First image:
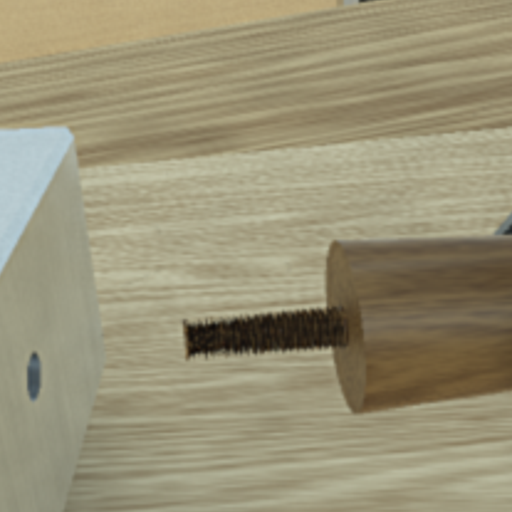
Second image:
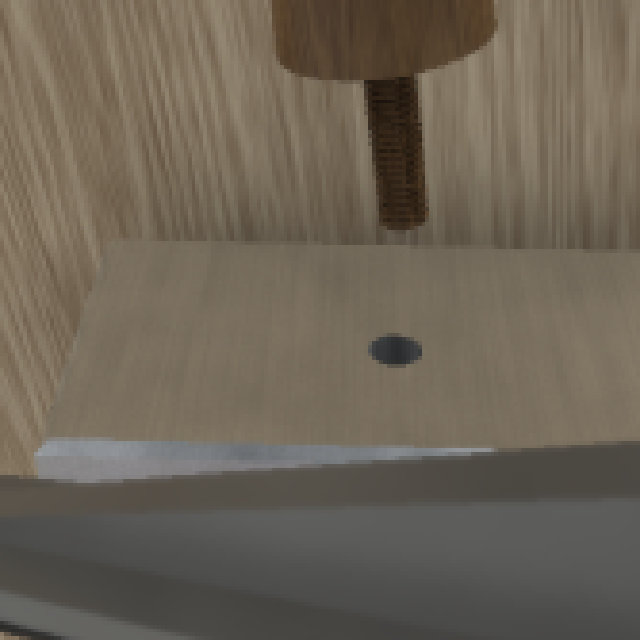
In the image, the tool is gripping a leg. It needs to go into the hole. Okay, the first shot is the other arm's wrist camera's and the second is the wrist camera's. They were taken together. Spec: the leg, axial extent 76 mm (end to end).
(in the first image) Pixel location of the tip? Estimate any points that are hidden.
(184, 340)
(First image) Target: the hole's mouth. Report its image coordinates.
(34, 376)
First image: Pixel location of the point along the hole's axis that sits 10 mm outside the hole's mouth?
(99, 377)
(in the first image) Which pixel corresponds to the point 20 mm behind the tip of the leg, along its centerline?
(330, 327)
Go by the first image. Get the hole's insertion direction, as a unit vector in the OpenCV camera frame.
[-0.97, 0.02, 0.22]
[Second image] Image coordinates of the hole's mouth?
(395, 350)
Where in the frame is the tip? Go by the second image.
(404, 219)
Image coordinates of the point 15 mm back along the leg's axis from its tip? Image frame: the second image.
(391, 97)
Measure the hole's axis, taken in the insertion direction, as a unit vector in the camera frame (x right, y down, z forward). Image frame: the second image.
[-0.01, 0.77, 0.64]
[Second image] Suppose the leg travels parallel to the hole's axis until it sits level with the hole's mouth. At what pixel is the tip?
(394, 379)
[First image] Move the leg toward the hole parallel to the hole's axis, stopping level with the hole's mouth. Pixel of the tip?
(27, 339)
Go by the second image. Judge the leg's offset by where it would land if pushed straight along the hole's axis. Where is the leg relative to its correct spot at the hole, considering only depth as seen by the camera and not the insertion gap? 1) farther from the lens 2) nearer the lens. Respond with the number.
2
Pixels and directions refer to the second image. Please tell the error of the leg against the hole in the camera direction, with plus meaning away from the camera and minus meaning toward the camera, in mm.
-6.7 mm
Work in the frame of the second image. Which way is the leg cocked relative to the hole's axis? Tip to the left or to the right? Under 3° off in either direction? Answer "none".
Right
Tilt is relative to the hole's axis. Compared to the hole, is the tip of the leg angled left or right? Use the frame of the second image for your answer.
Right.
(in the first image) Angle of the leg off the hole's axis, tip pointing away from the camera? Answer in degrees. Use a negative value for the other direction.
-6.7
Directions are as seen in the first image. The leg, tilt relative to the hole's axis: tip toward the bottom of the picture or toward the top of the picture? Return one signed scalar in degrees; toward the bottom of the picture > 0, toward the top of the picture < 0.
5.5
